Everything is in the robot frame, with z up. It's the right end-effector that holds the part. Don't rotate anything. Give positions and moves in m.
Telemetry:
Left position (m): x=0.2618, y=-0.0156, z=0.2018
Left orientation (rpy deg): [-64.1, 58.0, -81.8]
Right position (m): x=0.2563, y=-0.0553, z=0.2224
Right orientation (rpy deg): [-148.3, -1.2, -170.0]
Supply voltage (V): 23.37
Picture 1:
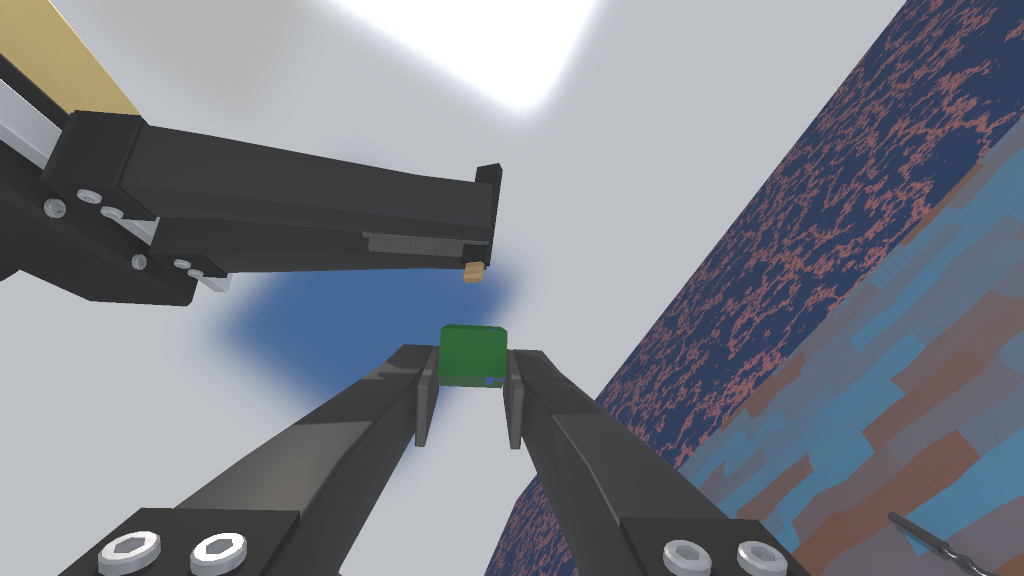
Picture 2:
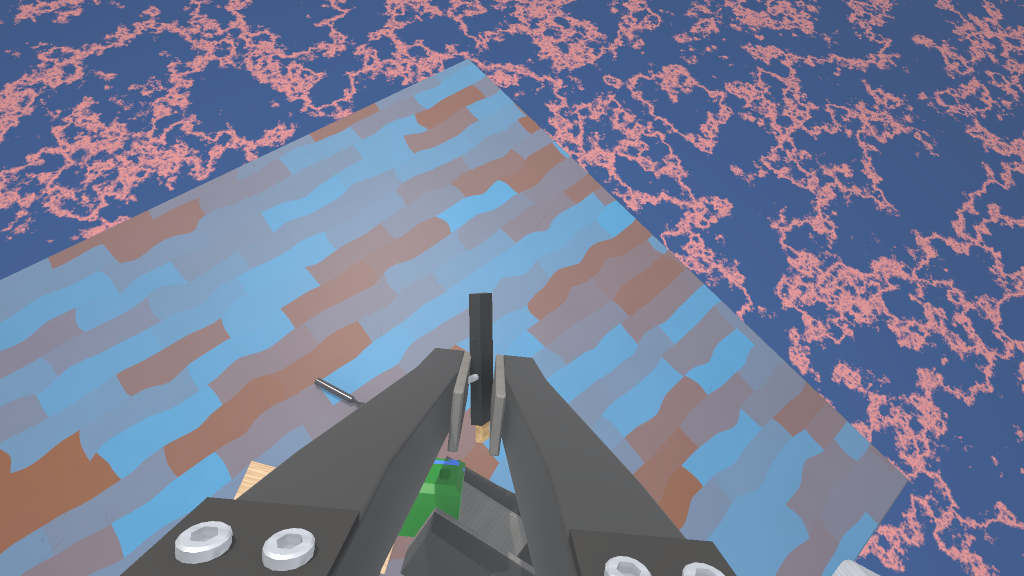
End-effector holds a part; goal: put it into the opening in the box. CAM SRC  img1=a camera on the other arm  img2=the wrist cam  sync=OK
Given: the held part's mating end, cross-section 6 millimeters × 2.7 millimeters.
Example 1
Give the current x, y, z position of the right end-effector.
x=0.2563, y=-0.0553, z=0.2224
